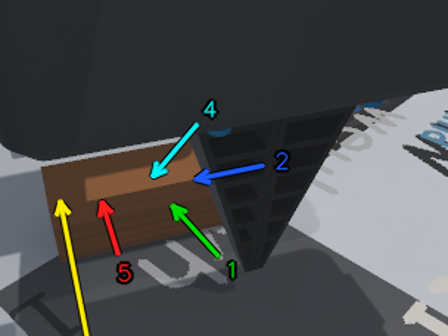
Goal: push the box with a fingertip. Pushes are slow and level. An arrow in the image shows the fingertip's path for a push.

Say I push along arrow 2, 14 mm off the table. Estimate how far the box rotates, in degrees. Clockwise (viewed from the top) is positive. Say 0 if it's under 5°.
0

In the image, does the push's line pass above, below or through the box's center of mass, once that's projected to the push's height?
Through it

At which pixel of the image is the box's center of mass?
(138, 195)

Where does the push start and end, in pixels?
From (262, 165) to (196, 179)
